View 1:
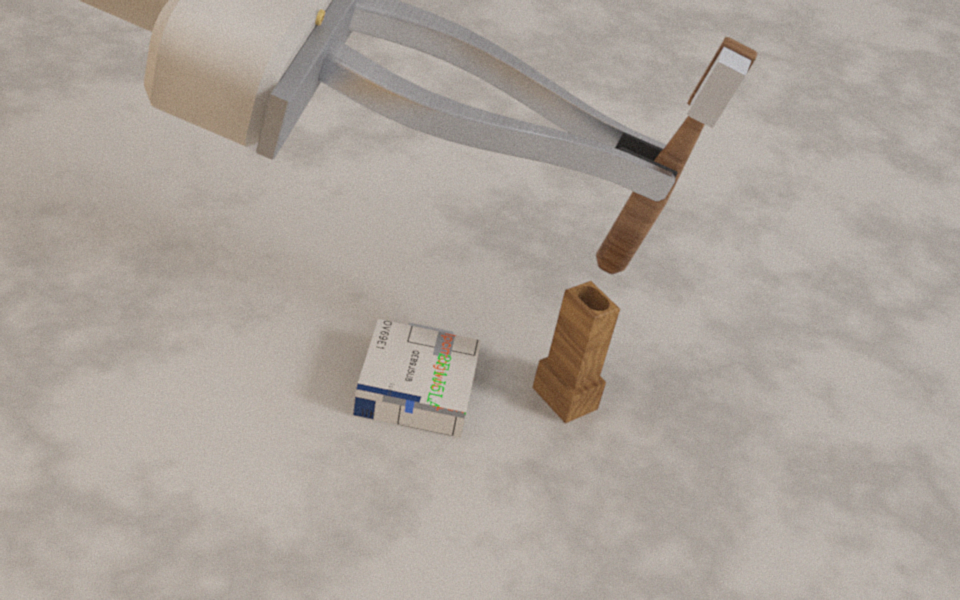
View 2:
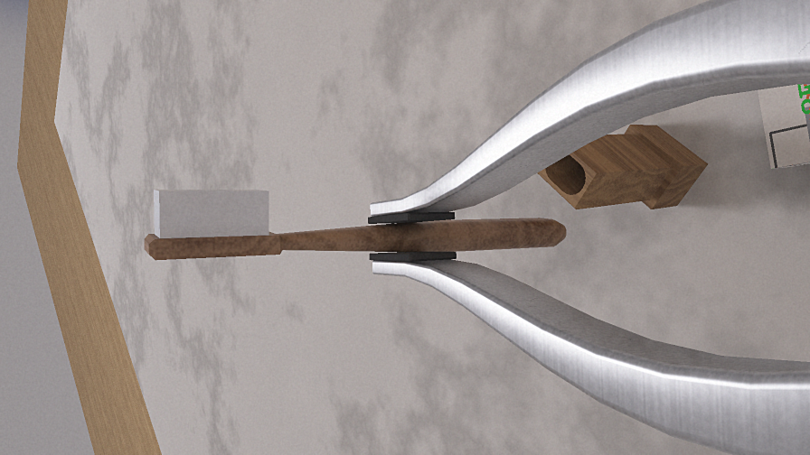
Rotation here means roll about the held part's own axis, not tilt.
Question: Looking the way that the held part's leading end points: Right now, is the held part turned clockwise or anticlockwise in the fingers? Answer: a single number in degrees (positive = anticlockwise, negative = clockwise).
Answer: -6
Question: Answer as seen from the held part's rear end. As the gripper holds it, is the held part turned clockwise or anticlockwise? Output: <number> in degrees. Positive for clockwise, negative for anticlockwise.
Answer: +6
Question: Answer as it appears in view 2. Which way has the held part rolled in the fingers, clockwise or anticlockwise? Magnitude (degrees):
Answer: clockwise, 6°
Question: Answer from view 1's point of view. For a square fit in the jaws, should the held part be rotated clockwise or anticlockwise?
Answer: anticlockwise
